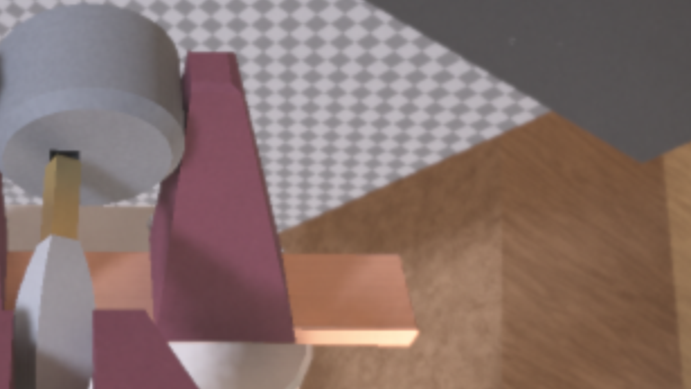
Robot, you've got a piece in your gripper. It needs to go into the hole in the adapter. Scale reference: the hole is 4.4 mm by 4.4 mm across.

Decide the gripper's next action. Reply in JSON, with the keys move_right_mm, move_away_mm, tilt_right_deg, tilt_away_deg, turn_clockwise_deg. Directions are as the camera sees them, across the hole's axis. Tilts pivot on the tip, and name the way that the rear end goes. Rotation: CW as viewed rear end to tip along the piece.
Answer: {"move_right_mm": 0.2, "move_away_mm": -0.1, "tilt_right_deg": 3, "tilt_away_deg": -7, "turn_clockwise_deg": -25}
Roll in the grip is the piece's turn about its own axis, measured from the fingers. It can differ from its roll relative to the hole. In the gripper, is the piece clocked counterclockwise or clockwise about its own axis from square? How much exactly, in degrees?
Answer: Unclear from this view: somewhere between 50° clockwise and 16° clockwise. A closer look or another angle would help.
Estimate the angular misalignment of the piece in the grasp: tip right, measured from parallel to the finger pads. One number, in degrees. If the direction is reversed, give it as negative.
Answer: 4
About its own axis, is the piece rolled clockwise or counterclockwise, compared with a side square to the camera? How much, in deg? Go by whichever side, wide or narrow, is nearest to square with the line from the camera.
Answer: Can't tell exactly from this view: somewhere between 52° clockwise and 18° clockwise. A closer look or another angle would help.
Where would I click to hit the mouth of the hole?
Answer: (64, 159)
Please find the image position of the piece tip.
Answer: (63, 161)
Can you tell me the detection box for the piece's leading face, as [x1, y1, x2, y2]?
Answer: [48, 154, 78, 169]
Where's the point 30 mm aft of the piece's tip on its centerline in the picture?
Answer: (50, 365)
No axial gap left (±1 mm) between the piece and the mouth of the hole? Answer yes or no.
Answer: yes
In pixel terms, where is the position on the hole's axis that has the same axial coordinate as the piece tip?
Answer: (64, 161)
